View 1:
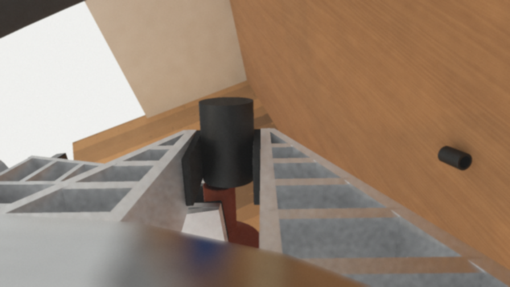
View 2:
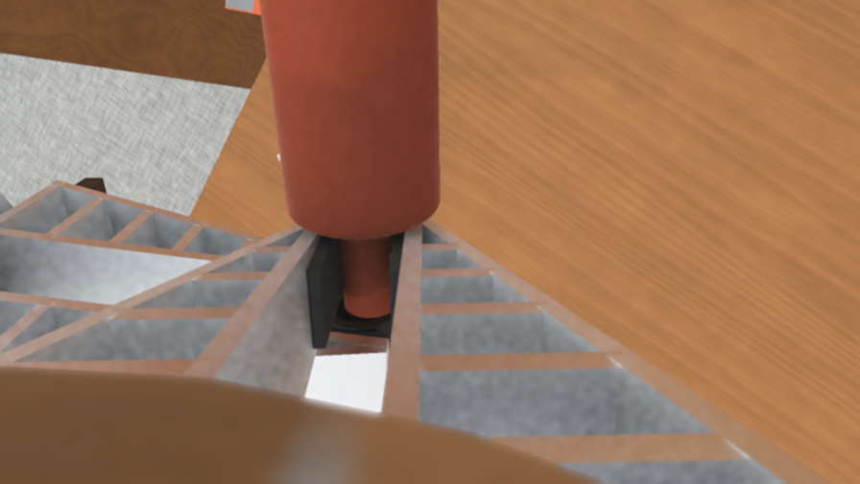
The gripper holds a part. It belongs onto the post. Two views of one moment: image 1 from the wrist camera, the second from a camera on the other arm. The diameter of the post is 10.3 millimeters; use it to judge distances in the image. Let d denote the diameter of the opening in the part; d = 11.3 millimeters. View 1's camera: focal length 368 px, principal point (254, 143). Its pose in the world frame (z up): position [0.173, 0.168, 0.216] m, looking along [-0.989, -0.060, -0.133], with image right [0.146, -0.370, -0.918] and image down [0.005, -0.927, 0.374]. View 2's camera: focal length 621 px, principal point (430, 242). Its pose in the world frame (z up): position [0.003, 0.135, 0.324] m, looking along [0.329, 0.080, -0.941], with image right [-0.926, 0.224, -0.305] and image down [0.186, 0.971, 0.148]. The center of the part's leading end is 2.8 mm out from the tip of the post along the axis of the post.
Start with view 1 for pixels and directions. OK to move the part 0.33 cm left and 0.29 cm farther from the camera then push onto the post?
No. Swing the part's back end 2 degrees closer to the camera, pivoting on its leading end. Then make that move, and slide it straight on.
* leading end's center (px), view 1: (229, 178)
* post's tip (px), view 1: (219, 183)
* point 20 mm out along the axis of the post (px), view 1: (215, 123)
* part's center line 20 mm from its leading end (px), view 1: (226, 115)
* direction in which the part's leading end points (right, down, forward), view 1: [0.02, 0.96, 0.27]
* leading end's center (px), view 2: (362, 305)
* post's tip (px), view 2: (371, 303)
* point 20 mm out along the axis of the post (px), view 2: (377, 385)
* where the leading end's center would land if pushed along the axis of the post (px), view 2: (361, 293)
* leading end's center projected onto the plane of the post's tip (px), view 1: (229, 186)
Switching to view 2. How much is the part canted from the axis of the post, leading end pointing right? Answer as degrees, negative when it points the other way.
-2
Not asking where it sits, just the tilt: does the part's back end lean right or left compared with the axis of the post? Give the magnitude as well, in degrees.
right, 2 degrees
